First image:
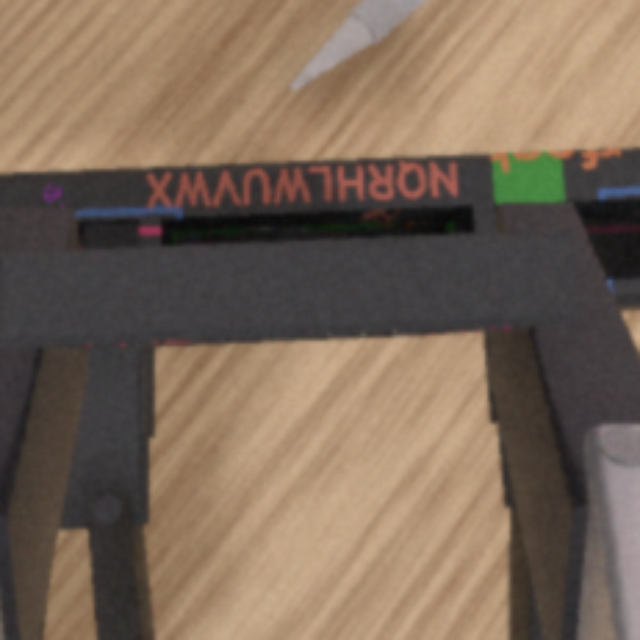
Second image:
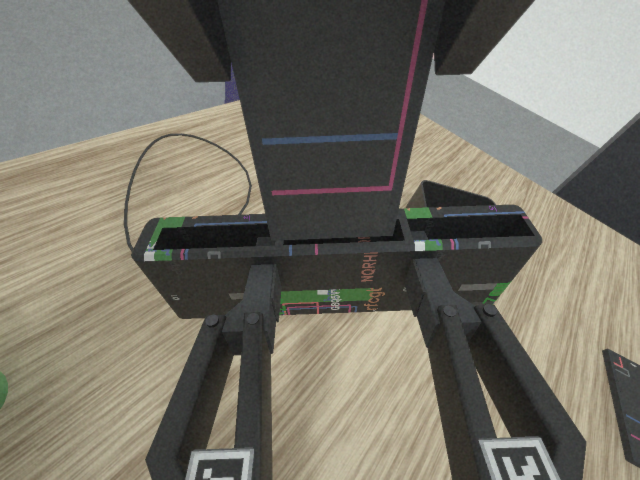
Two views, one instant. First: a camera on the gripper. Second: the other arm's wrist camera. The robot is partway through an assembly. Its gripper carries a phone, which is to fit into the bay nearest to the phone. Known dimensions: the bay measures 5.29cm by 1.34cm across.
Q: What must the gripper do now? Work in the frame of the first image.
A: Shift the phone 5.4 mm right and 11.1 mm up in the image. Then guide it straight in.
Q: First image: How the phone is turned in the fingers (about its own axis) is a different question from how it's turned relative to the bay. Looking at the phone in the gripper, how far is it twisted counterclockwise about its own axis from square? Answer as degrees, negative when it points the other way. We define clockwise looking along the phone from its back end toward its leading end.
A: 2
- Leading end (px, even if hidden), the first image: [287, 317]
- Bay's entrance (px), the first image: [318, 251]
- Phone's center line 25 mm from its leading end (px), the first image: [287, 314]
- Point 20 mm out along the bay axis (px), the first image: [322, 243]
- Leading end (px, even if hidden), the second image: [331, 232]
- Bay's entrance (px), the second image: [342, 231]
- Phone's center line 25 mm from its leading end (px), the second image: [331, 181]
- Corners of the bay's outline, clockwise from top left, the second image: [284, 223], [398, 218], [405, 240], [283, 245]
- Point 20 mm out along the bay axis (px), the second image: [344, 197]
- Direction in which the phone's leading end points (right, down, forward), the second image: [0.03, 0.66, 0.75]
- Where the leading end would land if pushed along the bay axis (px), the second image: [331, 250]
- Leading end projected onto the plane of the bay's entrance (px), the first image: [287, 319]
